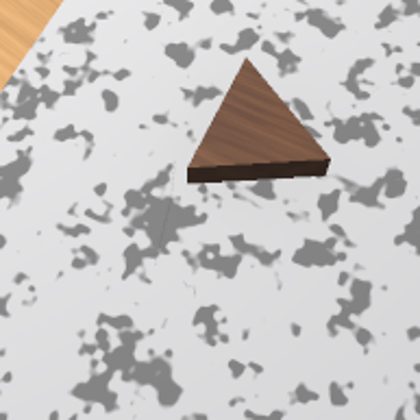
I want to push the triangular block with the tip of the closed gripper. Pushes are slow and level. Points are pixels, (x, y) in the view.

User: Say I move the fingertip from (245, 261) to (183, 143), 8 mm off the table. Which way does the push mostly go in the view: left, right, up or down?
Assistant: up

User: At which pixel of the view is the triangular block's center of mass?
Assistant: (253, 135)

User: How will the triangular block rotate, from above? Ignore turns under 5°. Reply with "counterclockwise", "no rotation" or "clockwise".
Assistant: clockwise
